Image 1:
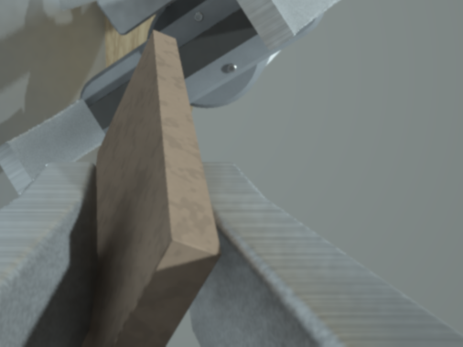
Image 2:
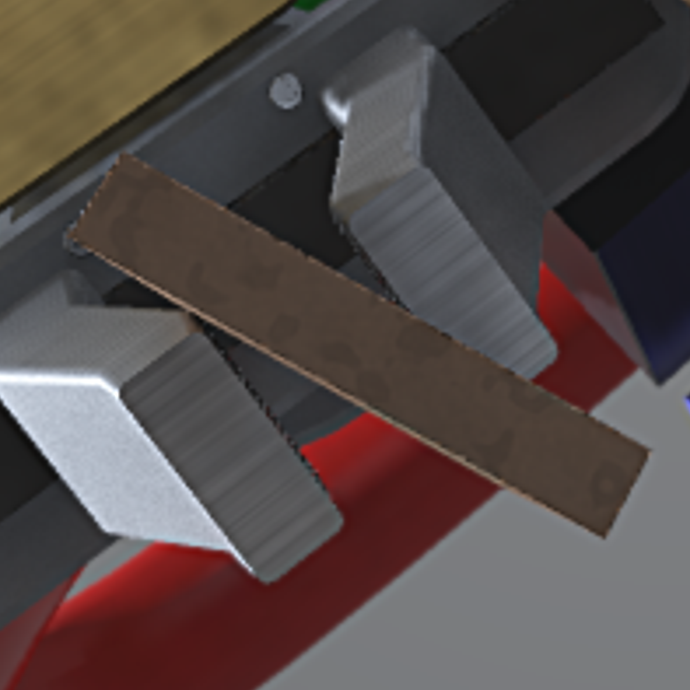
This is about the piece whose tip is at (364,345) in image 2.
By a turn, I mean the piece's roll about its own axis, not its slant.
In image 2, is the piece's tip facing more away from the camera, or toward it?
toward

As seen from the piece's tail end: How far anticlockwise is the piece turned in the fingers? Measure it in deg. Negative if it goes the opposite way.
-23
